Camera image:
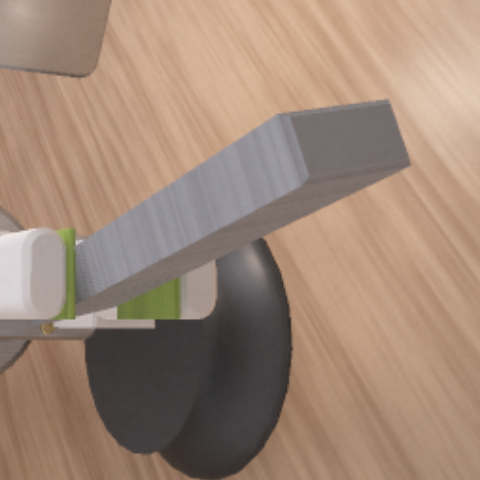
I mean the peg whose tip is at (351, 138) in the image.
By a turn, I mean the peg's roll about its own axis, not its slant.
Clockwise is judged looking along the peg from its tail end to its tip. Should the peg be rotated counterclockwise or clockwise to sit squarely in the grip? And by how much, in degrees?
counterclockwise, 12°
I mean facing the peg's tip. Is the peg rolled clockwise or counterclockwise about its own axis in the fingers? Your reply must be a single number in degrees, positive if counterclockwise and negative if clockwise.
12
